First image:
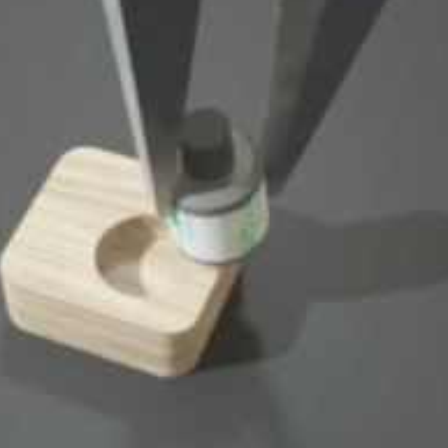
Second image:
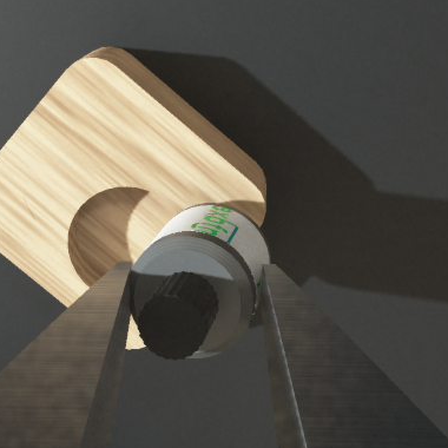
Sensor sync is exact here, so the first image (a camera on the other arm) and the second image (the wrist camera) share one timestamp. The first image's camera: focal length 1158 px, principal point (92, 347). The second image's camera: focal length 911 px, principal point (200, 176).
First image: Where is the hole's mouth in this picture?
(146, 255)

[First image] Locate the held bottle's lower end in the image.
(220, 230)

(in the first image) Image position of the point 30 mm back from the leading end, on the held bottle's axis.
(207, 154)

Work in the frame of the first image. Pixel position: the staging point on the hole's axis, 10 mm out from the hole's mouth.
(145, 230)

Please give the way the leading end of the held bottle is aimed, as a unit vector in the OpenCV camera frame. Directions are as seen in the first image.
[0.19, 0.51, 0.84]

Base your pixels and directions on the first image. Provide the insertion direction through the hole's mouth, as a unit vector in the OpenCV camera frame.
[0.06, 0.55, 0.84]

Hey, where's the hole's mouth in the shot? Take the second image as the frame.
(127, 245)

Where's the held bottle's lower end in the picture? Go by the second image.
(215, 255)

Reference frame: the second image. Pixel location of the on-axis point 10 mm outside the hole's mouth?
(120, 260)

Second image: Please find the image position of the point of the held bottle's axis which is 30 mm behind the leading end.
(183, 307)

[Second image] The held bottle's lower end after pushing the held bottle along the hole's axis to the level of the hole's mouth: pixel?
(216, 250)

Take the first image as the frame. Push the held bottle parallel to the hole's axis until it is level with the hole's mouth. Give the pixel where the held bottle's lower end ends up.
(220, 237)

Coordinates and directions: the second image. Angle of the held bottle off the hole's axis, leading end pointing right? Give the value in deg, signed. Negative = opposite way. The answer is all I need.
8

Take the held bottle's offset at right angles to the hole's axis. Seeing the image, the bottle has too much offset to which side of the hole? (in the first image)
The right

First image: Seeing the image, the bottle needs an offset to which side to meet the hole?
The left

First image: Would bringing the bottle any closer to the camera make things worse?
No
